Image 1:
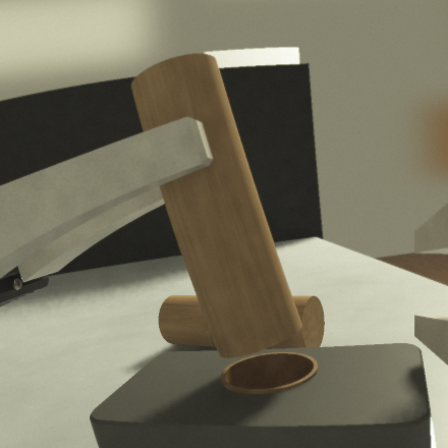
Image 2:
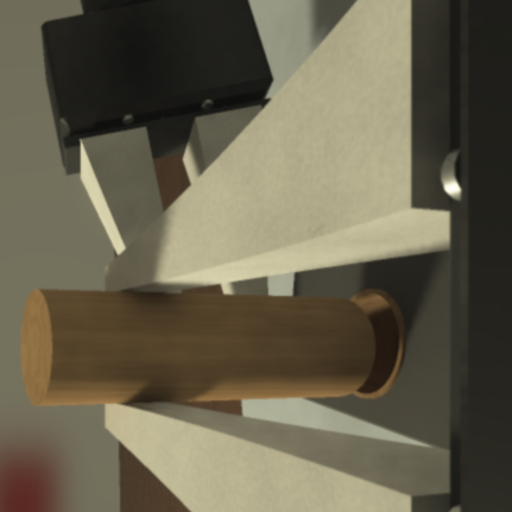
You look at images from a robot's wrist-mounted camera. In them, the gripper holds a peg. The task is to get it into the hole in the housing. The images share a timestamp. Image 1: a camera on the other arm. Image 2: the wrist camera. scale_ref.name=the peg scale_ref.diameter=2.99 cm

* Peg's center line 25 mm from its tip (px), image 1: (234, 268)
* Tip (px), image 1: (260, 339)
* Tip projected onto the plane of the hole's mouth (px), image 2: (368, 348)
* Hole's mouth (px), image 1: (268, 369)
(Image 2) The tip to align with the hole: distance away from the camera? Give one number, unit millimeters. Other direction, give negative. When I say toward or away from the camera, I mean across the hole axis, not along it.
1.6
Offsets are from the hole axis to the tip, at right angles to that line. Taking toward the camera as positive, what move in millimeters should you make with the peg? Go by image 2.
-1.6 mm
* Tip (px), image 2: (334, 346)
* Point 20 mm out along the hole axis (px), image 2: (301, 341)
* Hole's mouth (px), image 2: (365, 343)
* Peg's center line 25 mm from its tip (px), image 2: (263, 347)
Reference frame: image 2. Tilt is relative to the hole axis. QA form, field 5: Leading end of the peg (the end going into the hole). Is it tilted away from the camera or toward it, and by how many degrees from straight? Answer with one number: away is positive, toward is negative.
13.1°
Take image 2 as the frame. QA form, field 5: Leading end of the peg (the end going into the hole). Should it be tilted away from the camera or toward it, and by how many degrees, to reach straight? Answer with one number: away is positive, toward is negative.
-13.1°
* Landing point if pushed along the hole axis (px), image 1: (265, 368)
